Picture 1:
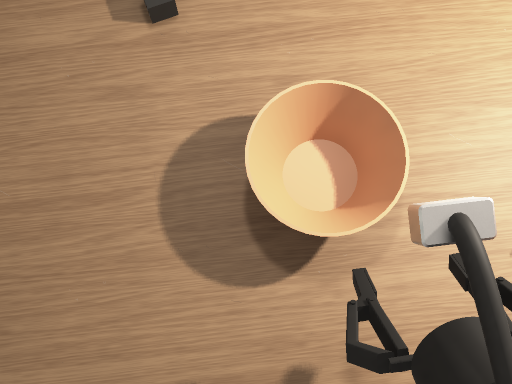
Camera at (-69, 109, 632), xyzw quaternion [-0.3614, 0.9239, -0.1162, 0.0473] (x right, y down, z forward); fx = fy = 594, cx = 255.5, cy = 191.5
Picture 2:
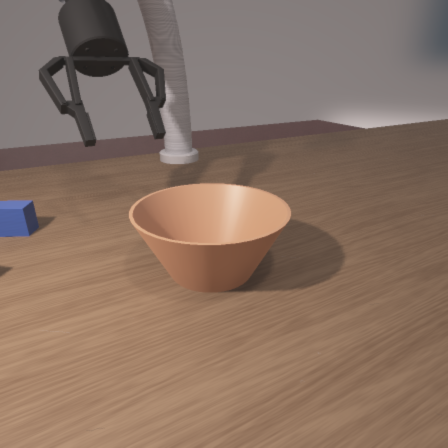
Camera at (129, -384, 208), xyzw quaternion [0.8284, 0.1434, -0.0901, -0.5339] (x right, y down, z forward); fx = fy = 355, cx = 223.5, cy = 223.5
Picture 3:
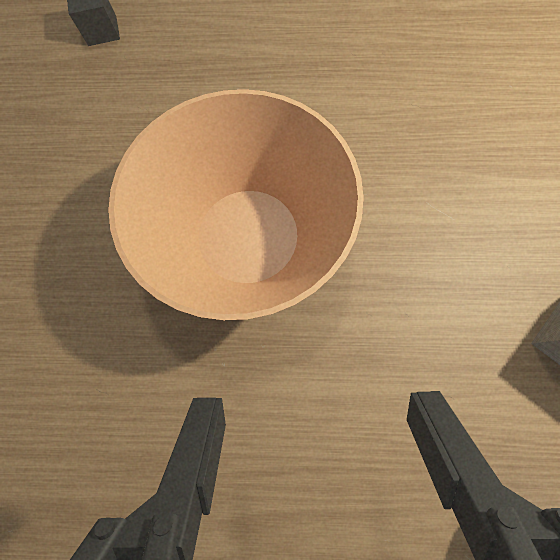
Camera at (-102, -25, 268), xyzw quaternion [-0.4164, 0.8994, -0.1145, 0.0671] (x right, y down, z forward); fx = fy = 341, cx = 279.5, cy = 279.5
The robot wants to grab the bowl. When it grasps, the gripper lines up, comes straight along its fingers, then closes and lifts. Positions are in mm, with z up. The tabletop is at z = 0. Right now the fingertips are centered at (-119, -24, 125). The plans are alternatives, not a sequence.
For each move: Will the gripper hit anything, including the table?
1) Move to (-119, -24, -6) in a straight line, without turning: Yes.
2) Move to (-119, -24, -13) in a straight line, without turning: Yes.
